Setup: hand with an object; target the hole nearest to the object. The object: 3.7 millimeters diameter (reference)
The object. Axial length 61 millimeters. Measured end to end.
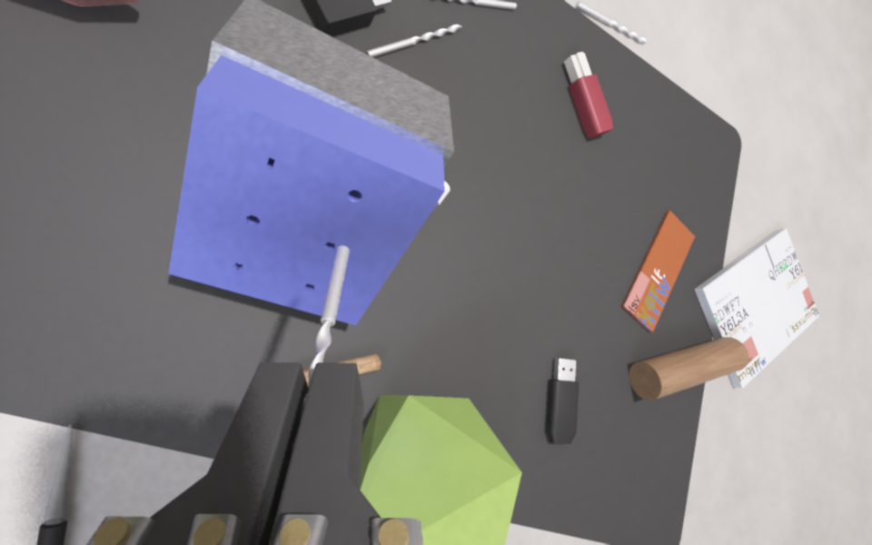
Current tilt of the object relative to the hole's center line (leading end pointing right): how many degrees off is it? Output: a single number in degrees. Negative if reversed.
2
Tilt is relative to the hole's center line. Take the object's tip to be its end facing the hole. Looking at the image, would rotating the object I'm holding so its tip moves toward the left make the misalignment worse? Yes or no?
No
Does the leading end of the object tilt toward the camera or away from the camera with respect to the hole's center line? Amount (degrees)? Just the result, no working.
Away, 1 degree
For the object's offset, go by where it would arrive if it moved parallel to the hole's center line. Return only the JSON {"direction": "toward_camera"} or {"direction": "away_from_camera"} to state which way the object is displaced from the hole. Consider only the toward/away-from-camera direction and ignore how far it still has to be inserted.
{"direction": "away_from_camera"}
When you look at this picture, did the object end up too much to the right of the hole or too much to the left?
left
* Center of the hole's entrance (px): (354, 196)
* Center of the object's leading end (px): (343, 249)
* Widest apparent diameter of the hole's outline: 13 px
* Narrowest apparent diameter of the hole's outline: 10 px
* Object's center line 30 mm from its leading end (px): (325, 331)
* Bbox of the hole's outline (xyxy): [348, 190, 361, 201]
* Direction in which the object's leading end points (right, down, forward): [0.01, -0.72, 0.69]
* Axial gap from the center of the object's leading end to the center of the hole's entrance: 23.3 mm
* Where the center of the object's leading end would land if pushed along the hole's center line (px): (351, 200)
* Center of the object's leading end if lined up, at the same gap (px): (347, 244)
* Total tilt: 2 degrees
